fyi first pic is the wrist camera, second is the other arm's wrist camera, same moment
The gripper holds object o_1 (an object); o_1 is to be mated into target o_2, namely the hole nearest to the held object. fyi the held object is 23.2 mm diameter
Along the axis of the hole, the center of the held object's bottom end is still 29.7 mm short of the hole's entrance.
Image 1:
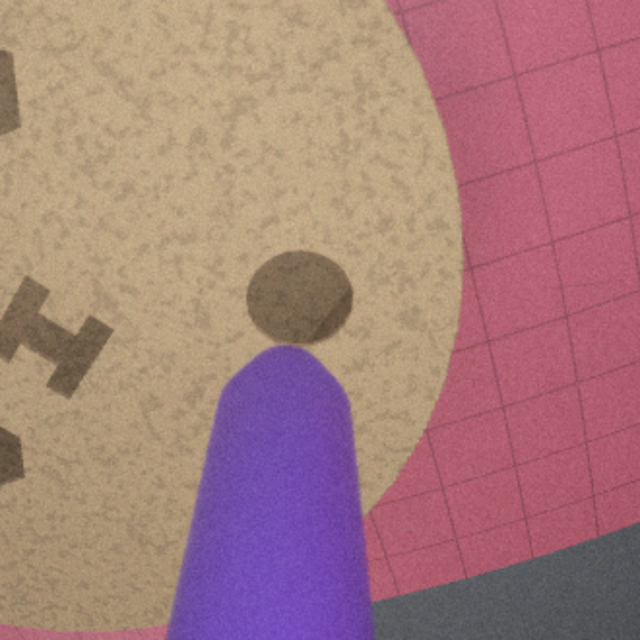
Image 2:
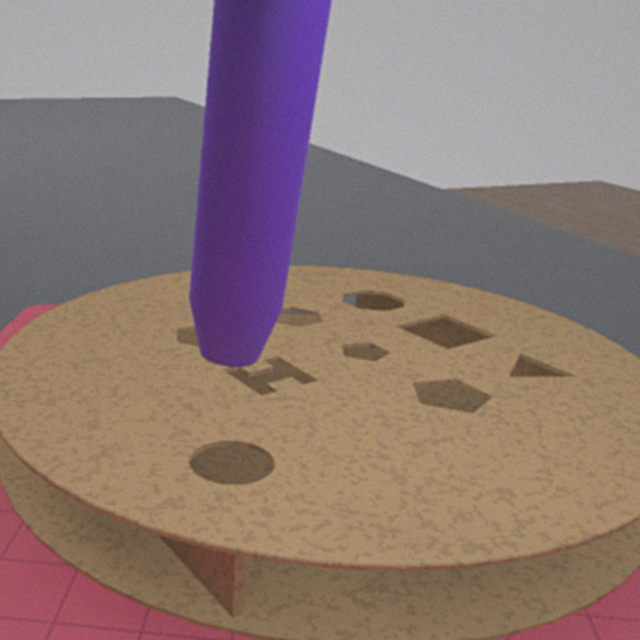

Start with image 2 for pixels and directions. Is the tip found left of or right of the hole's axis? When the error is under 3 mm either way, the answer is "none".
none

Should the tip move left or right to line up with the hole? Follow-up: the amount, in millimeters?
Right, 1.6 mm

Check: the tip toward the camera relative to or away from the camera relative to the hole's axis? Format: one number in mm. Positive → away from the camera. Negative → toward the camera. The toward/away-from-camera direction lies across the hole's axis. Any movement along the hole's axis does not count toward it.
3.9

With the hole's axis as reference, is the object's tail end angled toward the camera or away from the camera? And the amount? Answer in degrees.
Toward, 1 deg

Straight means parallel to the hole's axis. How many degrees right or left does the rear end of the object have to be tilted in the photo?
5° left.

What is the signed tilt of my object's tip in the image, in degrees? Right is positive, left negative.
-5°
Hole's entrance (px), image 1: [299, 300]
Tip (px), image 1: [285, 381]
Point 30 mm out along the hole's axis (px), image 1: [301, 369]
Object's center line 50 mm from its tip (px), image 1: [276, 547]
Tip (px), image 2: [229, 354]
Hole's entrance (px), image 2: [232, 461]
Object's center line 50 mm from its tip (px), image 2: [255, 142]
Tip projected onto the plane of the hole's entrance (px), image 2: [226, 454]
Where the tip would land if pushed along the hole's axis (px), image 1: [286, 312]

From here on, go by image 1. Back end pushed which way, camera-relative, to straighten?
Away from the camera.

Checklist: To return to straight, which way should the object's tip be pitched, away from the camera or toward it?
The tip should be pitched 5° toward the camera.
